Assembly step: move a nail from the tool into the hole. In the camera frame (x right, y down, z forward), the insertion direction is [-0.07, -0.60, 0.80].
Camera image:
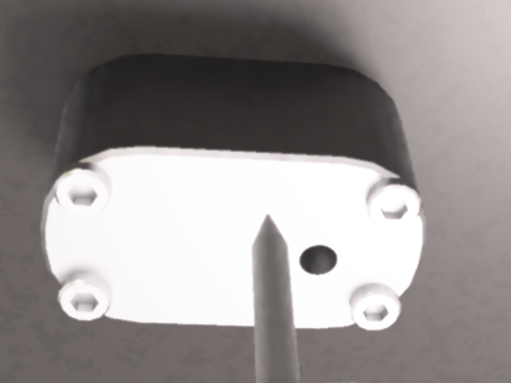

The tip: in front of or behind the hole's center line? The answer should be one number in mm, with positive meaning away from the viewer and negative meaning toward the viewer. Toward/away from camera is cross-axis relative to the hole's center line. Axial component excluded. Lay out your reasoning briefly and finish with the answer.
Tip at [267, 215], hole at [318, 260]
Gap along the axis ≈ 11.1 mm
Pushed straight in, it lands at [264, 161]
Its miss has a component of 102.7 px toward the viewer
Scale that way ≈ 6.47 px/mm
Offset = 102.7 / 6.47 = 15.9 mm
=> -15.9
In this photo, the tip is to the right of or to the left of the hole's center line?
left
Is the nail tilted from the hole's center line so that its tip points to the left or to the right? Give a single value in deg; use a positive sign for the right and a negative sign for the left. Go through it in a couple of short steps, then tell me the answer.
Tip at [267, 215]
20 mm back along its center line: [274, 333]
If it were straight, that would be at [274, 333]
The difference has a component of 0.0 px to the left
At about 10.09 px/mm, that's 0.0 / 10.09 = 0.0 mm
Its rear end leans asin(0.0 / 20) = 0° that way
=> 0
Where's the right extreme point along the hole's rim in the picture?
[338, 258]
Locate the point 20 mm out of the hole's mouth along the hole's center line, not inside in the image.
[330, 367]
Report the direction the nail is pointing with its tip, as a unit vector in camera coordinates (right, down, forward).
[-0.07, -0.60, 0.80]
